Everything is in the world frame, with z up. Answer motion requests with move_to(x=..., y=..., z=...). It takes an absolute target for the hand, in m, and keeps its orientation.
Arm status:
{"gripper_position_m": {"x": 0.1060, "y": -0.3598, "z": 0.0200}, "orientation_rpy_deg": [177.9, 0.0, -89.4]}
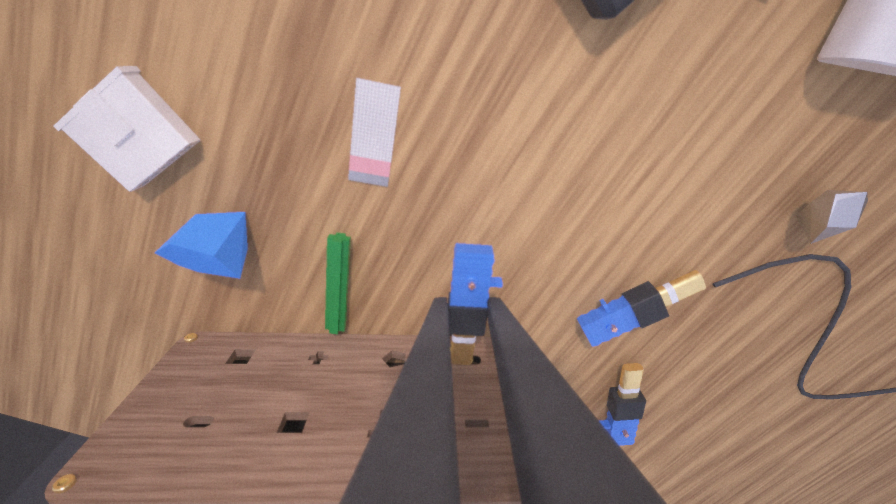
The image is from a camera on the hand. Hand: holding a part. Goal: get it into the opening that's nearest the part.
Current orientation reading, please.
[177.9, 0.0, -89.4]
